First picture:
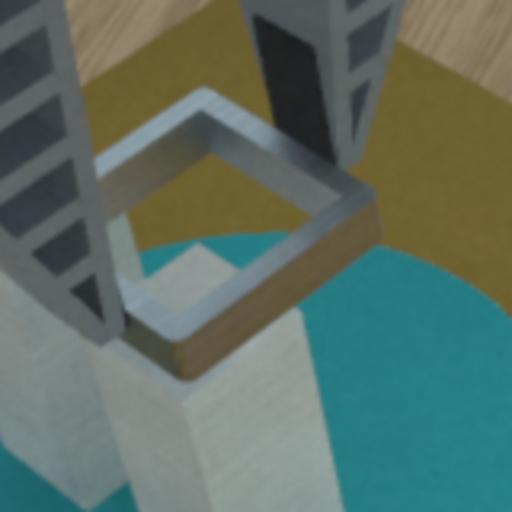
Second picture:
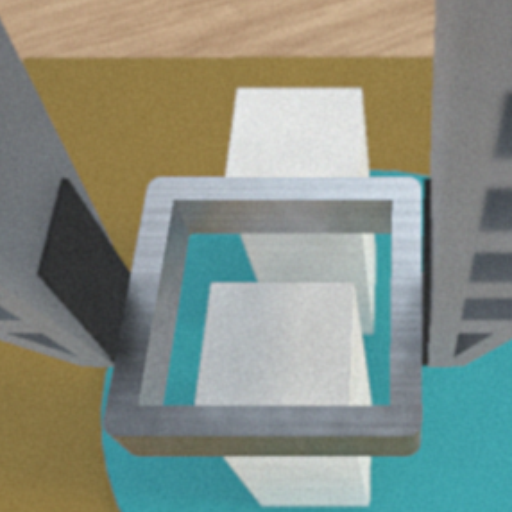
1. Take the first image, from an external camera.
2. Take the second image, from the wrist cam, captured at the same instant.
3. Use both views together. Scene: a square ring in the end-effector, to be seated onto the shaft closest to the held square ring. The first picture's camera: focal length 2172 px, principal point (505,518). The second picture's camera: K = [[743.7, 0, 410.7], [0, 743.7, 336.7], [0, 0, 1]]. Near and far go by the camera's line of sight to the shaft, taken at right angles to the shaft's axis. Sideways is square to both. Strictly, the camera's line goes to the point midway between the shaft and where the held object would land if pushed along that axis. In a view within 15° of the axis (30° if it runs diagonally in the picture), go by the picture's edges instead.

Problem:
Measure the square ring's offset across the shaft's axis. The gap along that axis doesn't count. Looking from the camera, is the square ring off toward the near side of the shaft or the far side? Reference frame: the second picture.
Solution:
Near side
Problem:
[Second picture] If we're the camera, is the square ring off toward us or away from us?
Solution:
toward us
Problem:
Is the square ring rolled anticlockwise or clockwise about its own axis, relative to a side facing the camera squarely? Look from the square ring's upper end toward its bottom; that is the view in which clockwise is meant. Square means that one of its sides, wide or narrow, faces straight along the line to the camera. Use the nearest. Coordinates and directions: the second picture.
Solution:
Clockwise
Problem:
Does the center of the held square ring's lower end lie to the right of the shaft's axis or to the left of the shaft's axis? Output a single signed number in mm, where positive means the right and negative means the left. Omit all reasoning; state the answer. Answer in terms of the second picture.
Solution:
2.3
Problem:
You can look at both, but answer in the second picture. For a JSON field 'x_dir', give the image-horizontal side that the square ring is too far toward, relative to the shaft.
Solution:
right
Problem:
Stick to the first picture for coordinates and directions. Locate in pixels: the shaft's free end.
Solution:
(189,319)
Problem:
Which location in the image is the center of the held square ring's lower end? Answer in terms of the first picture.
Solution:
(201,251)
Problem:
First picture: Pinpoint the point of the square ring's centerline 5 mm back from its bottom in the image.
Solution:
(195,227)
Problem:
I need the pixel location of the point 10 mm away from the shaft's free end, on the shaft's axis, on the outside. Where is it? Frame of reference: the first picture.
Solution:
(177,275)
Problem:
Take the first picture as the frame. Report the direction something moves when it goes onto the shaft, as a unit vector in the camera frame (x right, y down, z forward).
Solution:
[0.08, 0.64, 0.77]
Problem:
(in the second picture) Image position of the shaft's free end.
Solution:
(277,347)
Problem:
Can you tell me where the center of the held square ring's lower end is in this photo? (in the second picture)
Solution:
(284,324)
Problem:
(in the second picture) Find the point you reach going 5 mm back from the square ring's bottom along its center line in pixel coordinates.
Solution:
(278,309)
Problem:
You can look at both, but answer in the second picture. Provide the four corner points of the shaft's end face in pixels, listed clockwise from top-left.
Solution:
(211,282), (354,282), (348,417), (193,418)
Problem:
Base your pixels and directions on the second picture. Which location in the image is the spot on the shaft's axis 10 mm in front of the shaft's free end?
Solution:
(266,321)
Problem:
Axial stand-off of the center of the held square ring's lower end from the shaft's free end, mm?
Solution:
14.2 mm
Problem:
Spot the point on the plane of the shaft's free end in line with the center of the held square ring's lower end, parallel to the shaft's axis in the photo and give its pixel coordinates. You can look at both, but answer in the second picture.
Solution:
(296,361)
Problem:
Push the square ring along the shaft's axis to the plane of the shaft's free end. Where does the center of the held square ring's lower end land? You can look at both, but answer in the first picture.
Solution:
(217,315)
